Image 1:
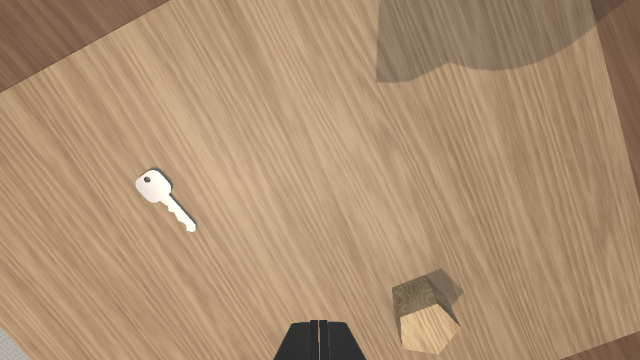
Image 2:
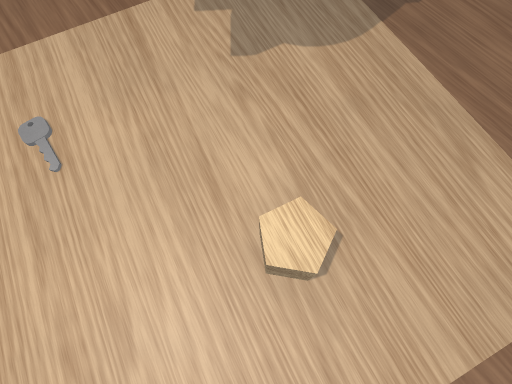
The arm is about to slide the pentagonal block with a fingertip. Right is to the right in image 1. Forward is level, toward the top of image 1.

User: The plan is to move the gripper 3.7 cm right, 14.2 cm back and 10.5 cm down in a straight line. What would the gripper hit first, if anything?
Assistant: Nothing
